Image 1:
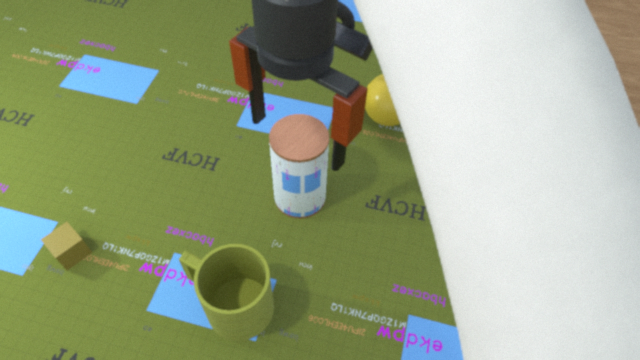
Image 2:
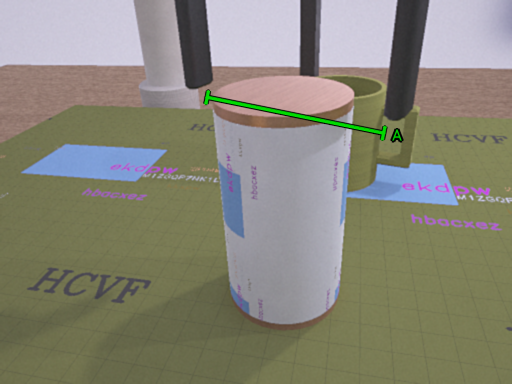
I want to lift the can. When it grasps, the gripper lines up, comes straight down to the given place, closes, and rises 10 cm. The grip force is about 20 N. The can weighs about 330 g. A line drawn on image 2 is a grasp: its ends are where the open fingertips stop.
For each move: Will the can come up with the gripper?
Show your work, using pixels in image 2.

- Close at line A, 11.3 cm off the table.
Open fingertips: [207, 97] and [383, 133]
Way in: clear.
The fingers overlap it by 0.9 cm from their tips.
Width at the pads: 6.5 cm
Once gripped, the pads press on it head-on.
Weight: about 330 g
Center of mass: [283, 204], 0.2 cm horizontally from the middle of where it's gripped
The pads can hold that.
Answer: Yes.
